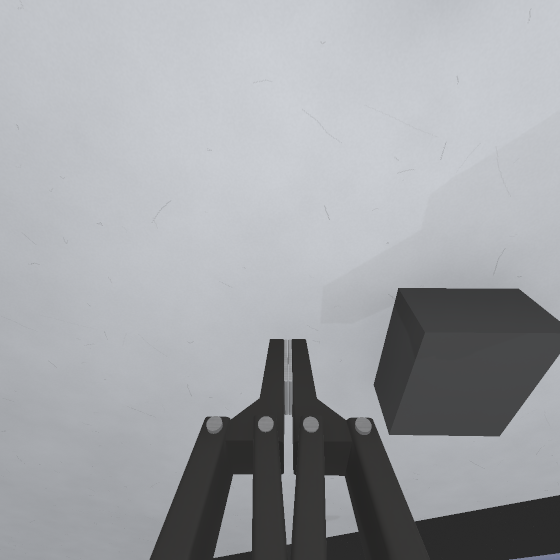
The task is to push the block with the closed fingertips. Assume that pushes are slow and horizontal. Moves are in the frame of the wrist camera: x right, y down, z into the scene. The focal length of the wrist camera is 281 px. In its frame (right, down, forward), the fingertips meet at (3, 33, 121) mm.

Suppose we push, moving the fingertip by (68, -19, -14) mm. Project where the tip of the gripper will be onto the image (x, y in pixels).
(467, 315)

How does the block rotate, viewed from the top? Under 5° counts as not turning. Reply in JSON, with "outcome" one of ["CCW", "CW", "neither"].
{"outcome": "CW"}
